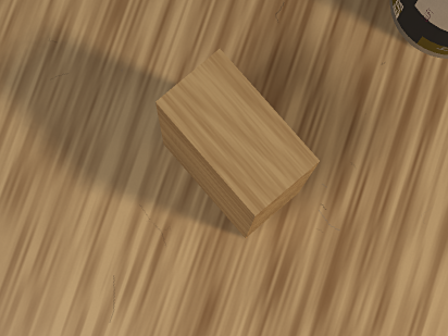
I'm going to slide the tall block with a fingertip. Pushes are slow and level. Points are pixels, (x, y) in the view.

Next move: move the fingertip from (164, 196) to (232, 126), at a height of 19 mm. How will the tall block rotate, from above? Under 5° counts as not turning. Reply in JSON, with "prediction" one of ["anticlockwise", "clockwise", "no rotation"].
{"prediction": "clockwise"}
